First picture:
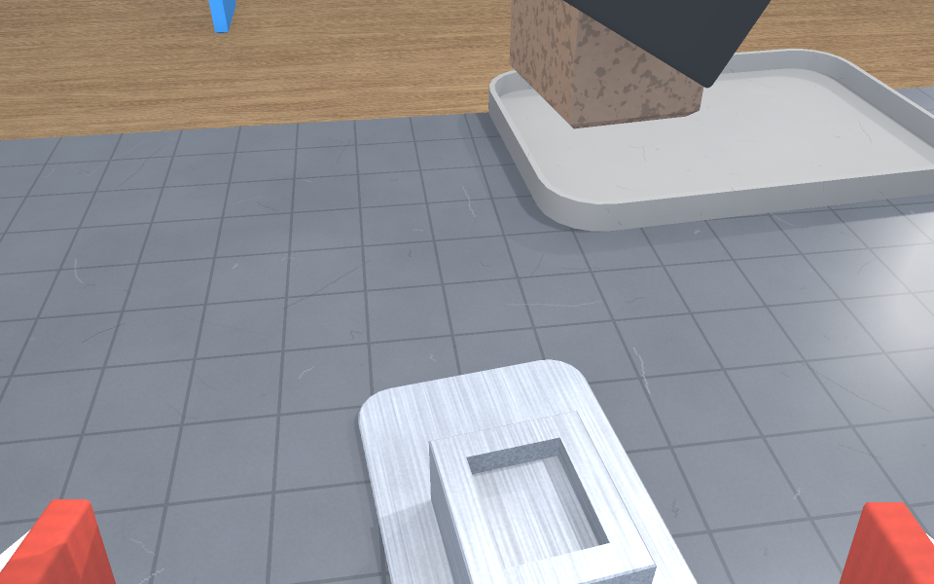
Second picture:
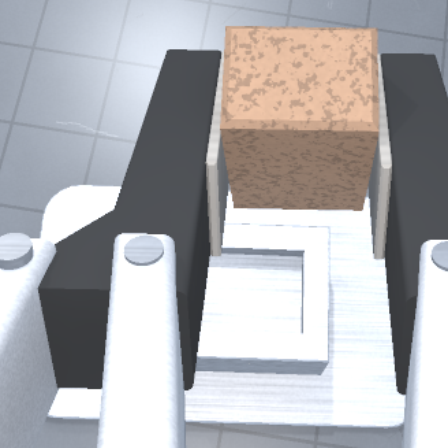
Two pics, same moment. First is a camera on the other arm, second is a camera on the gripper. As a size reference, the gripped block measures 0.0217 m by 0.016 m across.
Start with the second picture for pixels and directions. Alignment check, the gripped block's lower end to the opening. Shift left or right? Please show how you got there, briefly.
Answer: Tip at (298, 167), opening at (250, 289)
Gap along the axis ≈ 90.2 mm
Pushed straight in, it lands at (271, 289)
Its miss has a component of 21.0 px right
Scale that way ≈ 3.88 px/mm
Offset = 21.0 / 3.88 = 5.4 mm
=> left
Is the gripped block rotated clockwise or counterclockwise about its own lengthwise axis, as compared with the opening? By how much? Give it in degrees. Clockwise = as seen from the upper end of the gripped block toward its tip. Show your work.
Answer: Across its tip, its midline runs from (241, 166) to (356, 168)
Matched to the opening, that would run from (241, 166) to (356, 168)
So it's rolled about 0°
=> 0°
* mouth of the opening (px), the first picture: (534, 497)
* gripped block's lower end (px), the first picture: (596, 93)
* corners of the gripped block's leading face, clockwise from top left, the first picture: (518, 73), (615, 64), (686, 116), (573, 128)
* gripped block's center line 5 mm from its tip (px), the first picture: (600, 53)
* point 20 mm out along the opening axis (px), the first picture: (541, 433)
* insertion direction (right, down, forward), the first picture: [-0.01, 0.78, 0.63]
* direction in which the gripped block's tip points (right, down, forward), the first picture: [0.00, 0.82, 0.57]
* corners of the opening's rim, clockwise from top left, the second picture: (199, 246), (304, 250), (303, 333), (194, 329)
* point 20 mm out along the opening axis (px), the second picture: (253, 269)
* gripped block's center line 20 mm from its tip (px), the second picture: (299, 120)
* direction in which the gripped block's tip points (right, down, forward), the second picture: [0.00, 0.42, 0.91]
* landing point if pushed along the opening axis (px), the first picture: (544, 519)
